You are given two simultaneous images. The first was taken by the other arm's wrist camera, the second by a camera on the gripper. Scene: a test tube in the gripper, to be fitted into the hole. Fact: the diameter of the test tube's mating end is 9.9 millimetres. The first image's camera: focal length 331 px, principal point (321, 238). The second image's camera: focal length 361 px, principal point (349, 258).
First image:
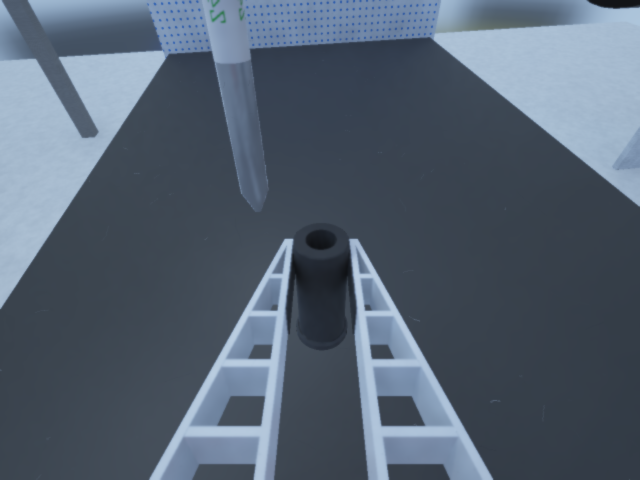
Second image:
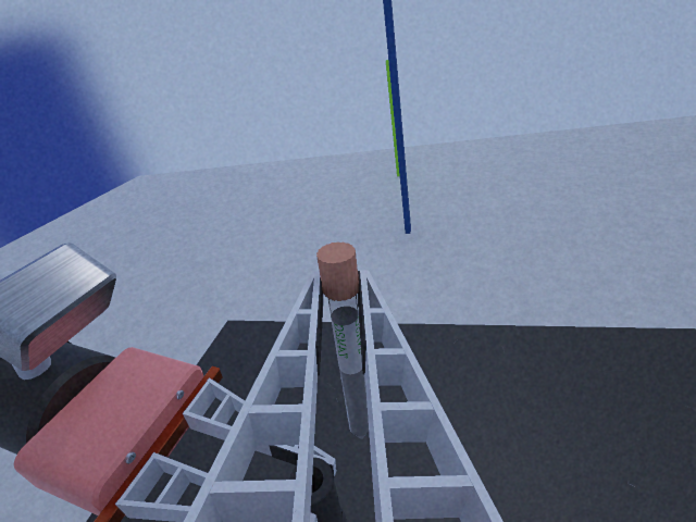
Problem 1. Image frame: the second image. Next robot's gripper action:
Move the test tube 26 mm left and 12 mm towards the camera. Then push it straight in.
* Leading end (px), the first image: (258, 210)
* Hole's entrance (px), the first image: (321, 239)
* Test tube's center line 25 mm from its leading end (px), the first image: (247, 148)
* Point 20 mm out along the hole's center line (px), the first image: (320, 189)
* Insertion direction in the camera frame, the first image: [0.01, 0.77, 0.64]
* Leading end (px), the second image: (361, 436)
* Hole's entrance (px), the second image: (311, 479)
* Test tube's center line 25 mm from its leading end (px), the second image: (357, 404)
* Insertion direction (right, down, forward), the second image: [0.08, 0.82, 0.56]
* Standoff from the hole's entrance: 1 mm
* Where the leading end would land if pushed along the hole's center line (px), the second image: (361, 437)
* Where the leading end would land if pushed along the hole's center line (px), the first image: (258, 212)
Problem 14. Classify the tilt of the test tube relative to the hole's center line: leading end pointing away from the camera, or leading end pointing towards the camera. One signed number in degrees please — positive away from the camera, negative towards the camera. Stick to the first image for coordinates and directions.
+1
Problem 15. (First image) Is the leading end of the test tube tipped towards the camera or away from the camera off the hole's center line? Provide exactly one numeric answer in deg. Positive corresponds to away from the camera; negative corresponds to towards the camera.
+1
